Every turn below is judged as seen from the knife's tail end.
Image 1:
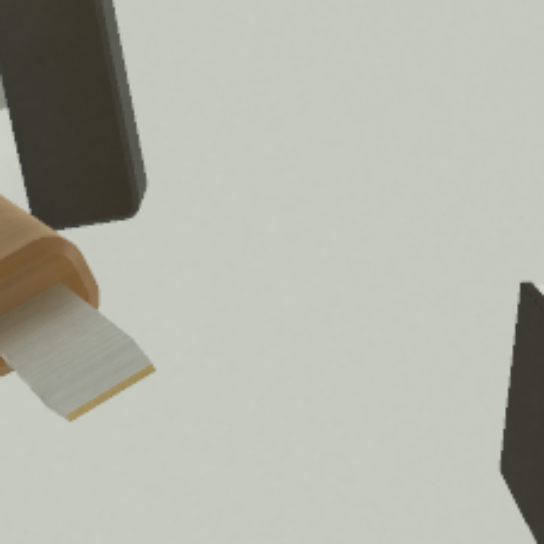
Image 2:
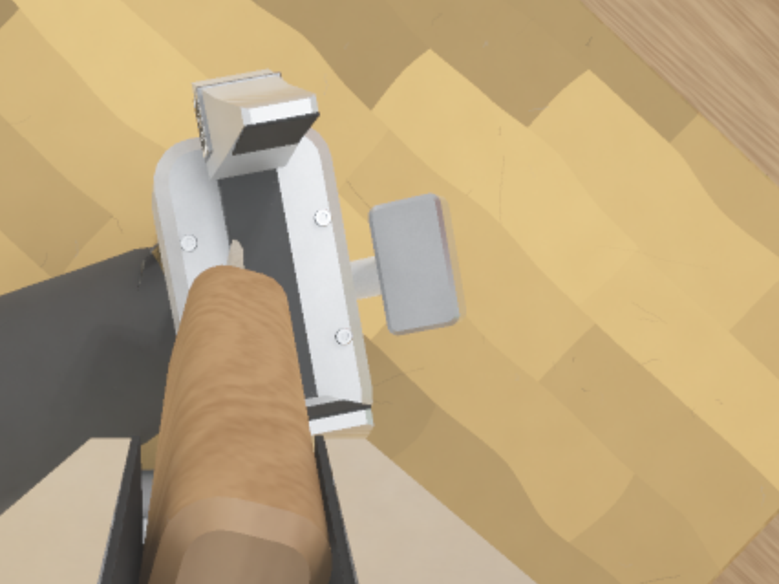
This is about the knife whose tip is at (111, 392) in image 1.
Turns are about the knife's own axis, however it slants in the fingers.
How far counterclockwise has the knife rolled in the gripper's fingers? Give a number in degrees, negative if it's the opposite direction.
-15

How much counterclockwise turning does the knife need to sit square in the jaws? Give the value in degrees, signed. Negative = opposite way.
15

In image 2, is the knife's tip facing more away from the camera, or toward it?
Away

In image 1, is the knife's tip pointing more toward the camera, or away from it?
Toward
